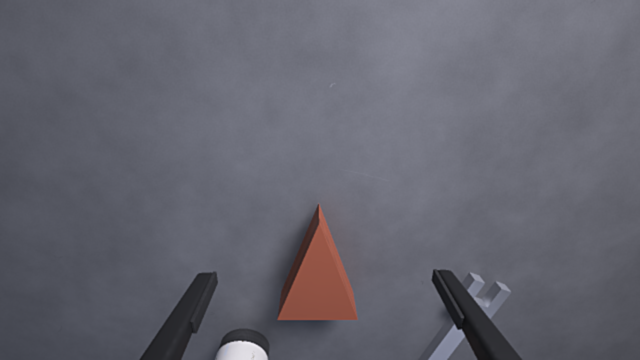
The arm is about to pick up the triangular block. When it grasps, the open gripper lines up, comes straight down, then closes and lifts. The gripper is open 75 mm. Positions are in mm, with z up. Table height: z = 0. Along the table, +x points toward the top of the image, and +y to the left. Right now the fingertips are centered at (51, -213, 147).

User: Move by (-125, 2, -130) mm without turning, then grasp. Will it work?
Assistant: Yes

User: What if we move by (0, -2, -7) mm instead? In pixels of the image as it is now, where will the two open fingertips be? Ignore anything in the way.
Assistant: (228, 263) and (429, 261)
